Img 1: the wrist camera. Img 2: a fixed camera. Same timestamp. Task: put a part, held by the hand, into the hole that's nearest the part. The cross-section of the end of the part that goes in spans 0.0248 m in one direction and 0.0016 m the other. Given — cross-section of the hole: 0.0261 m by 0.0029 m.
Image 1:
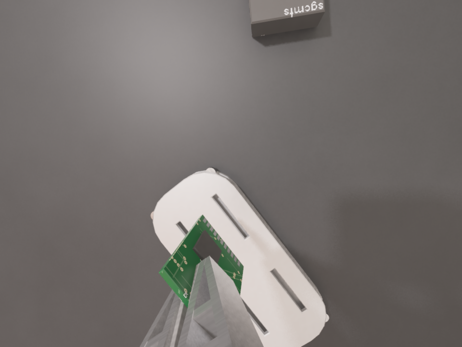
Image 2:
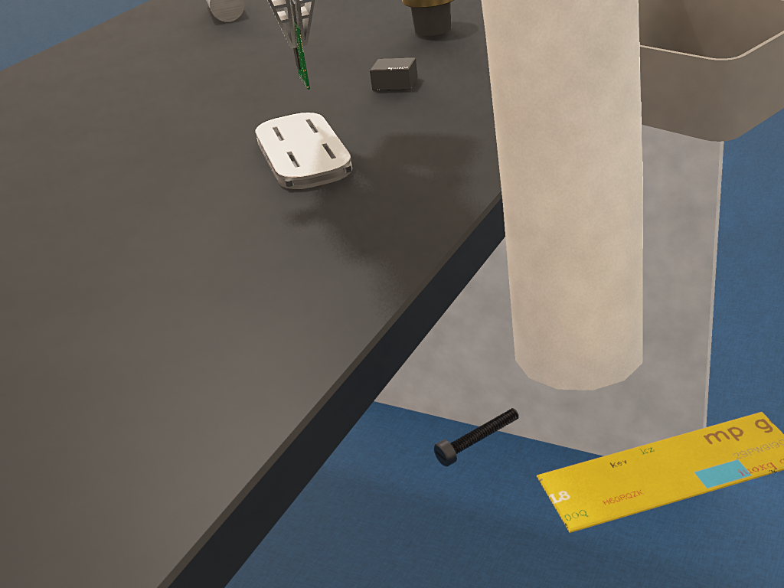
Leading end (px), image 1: [221, 241]
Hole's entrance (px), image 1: [230, 217]
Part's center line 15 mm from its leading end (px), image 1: [214, 260]
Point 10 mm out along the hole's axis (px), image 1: [227, 224]
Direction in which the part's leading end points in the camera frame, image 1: [0.11, -0.15, 0.98]
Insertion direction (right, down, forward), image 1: [0.11, -0.15, 0.98]
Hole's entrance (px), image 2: [312, 125]
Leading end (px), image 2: [304, 83]
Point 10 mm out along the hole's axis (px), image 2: [309, 111]
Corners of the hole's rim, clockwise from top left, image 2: [305, 119], [309, 118], [318, 131], [314, 132]
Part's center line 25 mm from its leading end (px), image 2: [298, 46]
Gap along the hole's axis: 29.1 mm
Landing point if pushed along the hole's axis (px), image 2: [312, 125]
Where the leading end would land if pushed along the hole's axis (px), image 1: [230, 217]

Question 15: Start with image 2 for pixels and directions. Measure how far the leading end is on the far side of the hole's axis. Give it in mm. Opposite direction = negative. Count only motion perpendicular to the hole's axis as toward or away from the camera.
0.0

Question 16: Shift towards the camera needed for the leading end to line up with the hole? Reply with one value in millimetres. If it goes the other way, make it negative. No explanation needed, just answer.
0.0

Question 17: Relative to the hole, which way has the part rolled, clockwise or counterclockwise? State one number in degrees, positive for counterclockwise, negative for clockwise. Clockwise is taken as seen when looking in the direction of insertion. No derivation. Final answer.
0
